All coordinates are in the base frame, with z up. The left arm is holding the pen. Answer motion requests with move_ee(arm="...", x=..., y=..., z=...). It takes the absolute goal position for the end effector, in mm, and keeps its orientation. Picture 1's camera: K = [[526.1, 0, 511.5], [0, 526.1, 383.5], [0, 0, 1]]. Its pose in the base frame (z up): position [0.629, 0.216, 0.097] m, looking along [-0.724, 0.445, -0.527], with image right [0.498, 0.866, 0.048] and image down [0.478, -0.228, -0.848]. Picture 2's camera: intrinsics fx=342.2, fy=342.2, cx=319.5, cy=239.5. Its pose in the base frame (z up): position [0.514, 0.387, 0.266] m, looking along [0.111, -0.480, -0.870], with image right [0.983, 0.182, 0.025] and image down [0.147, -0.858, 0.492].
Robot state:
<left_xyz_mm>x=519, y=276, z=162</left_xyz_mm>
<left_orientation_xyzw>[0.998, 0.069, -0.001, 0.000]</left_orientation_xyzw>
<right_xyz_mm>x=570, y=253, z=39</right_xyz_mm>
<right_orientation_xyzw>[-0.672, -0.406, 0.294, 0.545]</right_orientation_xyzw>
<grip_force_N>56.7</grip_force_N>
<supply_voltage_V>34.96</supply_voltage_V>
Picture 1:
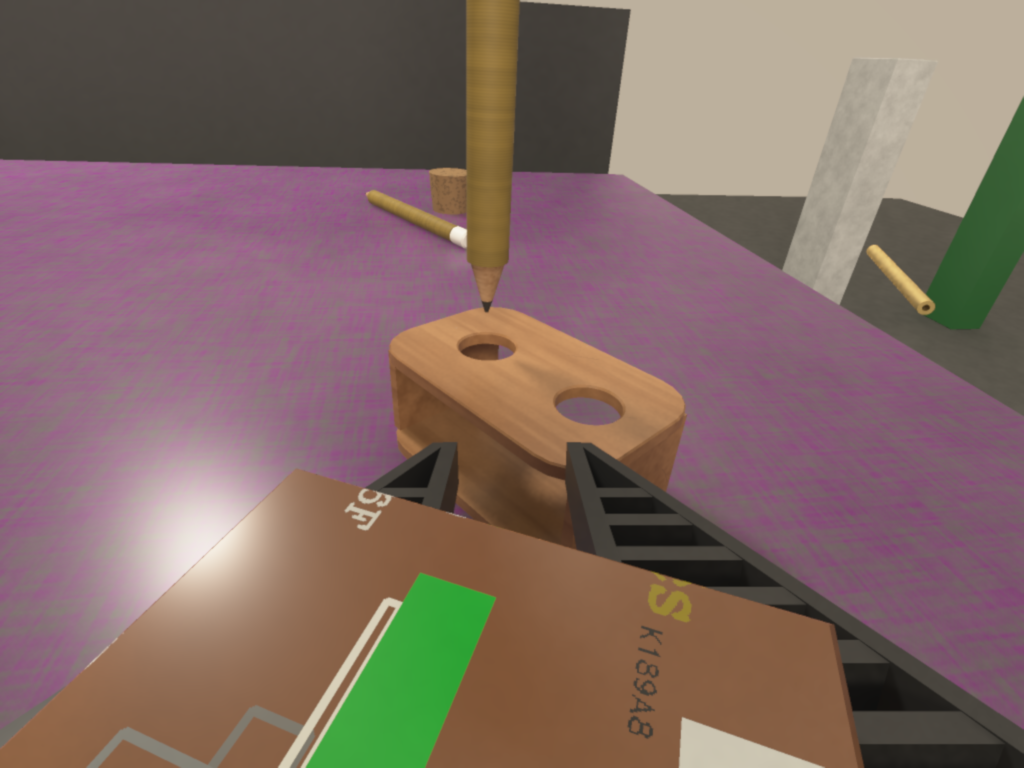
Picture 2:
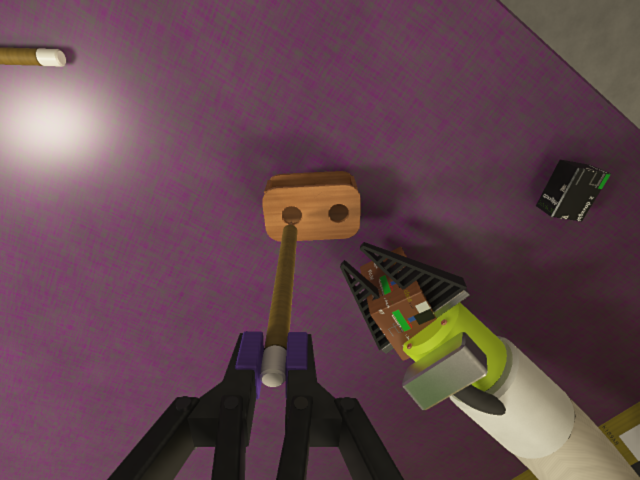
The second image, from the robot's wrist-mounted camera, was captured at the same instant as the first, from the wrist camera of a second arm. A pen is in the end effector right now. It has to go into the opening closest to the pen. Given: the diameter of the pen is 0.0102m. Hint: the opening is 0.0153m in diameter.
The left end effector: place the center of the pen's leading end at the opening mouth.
move_ee(arm="left", x=519, y=276, z=152)
